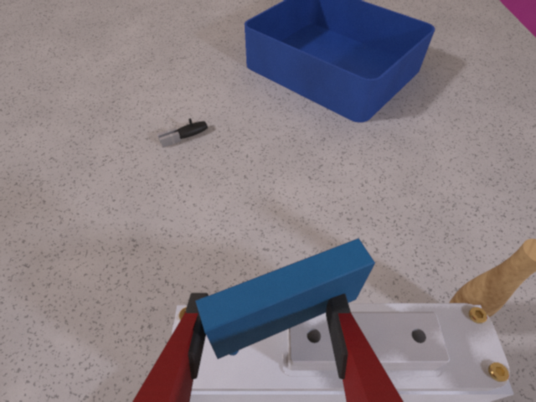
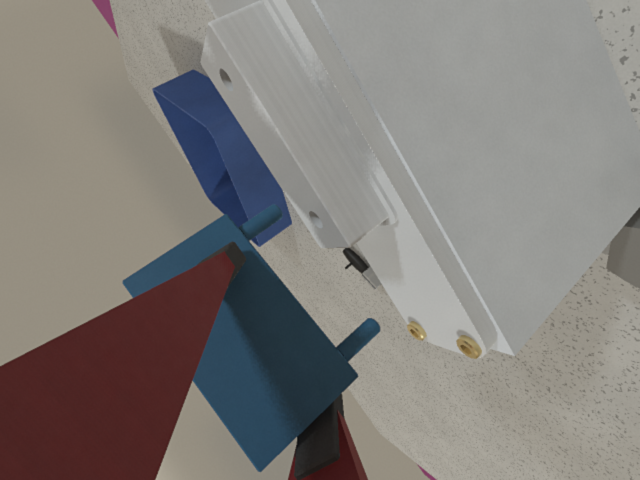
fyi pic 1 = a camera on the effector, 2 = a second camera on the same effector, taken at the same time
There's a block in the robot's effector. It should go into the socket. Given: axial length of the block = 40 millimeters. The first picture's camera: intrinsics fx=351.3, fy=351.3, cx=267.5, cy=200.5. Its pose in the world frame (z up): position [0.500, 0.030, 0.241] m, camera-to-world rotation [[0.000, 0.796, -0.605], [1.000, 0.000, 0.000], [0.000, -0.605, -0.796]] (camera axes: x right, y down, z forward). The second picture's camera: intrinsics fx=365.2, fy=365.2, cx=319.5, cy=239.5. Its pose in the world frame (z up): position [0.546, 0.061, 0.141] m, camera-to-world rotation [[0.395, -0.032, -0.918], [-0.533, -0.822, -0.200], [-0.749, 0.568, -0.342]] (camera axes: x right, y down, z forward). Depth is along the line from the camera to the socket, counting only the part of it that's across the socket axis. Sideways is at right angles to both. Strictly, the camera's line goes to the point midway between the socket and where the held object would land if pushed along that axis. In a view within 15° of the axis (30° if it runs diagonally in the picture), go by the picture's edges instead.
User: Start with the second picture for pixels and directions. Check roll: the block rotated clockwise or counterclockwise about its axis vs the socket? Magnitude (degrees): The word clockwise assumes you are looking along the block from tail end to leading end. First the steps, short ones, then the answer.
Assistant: Across its leading end, its midline runs from (274, 204) to (381, 330)
Matched to the socket, that would run from (279, 194) to (367, 328)
So it's rolled about 23° counterclockwise
Answer: Counterclockwise, 23 degrees
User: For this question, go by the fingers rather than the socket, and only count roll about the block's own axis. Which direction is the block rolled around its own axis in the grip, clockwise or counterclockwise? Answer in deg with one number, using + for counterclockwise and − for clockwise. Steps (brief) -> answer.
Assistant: Across its leading end, its midline runs from (274, 204) to (381, 330)
Square in the fingers, that would run from (279, 194) to (367, 328)
So it's rolled about 23° counterclockwise
Answer: 23
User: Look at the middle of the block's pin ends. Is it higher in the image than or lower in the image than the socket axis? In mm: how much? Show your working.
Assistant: Leading end at (325, 264), socket at (272, 152)
Gap along the axis ≈ 3.8 mm
Pushed straight in, it lands at (336, 256)
Its miss has a component of 120.7 px toward the bottom of the picture
Scale that way ≈ 4.0 px/mm
Offset = 120.7 / 4.0 = 30.2 mm
Answer: Lower, 30.2 mm
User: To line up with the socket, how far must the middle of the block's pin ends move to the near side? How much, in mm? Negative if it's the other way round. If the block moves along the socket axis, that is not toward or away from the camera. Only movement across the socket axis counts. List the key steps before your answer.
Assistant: The second picture: leading end at (325, 264), socket at (272, 152)
The first picture: leading end at (283, 327), socket at (366, 335)
Let g be the gap along the axis, d the offset away from the second picture's camera, and s the offset downward in the second picture
s ≈ 30.2 mm
In the second picture it looks 3.4 mm out along the axis: 0.93 g + 0.36 d - 0.07 s = 3.4
In the first picture it looks -23.5 mm across the axis (right is positive): -0.76 d - 0.65 s = -23.5
Solving: g = 4.0 mm, d = 5.1 mm
Answer: 5.1
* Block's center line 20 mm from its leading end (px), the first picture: (285, 307)
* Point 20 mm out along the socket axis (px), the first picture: (380, 317)
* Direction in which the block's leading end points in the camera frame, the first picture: [0.00, 0.61, 0.80]
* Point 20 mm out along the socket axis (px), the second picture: (201, 196)
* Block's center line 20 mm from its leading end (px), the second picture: (263, 314)
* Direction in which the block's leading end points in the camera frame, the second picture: [0.75, -0.57, 0.34]
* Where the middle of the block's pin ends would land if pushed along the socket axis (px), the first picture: (283, 331)
